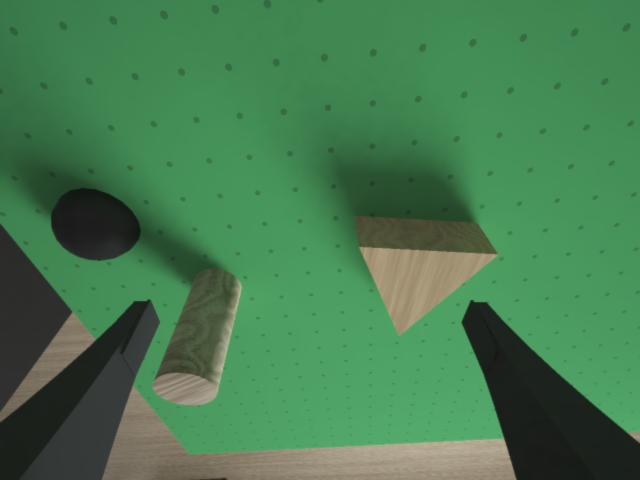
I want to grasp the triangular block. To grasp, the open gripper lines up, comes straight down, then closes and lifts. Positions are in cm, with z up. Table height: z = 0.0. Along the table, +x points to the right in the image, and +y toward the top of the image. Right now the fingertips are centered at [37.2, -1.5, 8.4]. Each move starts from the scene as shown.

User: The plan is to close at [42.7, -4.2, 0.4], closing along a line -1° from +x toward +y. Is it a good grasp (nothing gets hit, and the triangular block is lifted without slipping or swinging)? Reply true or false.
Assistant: true

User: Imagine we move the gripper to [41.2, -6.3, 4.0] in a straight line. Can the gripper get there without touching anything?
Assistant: Yes

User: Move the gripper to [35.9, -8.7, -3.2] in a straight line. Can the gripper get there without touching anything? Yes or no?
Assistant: No

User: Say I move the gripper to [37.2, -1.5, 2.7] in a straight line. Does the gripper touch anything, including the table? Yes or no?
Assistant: No
